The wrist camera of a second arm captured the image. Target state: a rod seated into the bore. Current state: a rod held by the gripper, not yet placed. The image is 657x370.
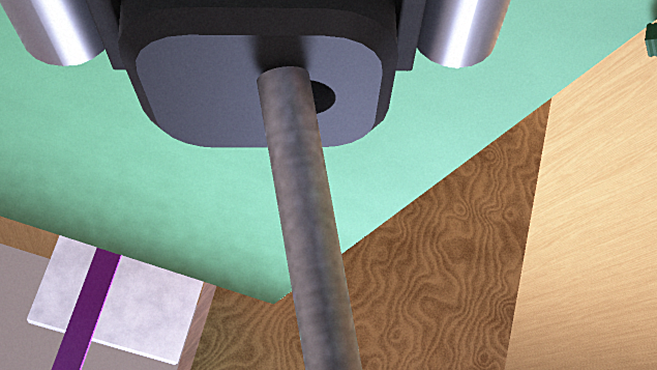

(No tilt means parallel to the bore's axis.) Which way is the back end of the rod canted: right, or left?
It's canted right.
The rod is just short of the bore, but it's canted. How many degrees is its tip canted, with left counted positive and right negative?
+8.9°
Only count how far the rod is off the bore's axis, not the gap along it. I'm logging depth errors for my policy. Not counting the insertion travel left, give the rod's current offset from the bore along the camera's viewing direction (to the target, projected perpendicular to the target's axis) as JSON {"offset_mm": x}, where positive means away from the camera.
{"offset_mm": -4.2}
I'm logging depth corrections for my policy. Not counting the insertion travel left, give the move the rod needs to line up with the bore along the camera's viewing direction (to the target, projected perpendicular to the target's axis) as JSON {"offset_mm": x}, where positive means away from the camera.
{"offset_mm": 4.2}
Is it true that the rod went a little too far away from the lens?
No
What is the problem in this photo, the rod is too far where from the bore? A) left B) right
A
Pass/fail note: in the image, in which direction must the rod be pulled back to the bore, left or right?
Right
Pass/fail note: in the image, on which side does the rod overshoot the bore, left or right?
Left
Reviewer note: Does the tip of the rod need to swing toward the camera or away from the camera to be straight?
The tip needs to swing 9.7° away from the camera.
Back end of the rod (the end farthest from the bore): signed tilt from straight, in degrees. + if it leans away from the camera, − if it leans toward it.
9.7°
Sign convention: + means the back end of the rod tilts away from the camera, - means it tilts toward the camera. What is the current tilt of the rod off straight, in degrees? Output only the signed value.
+9.7
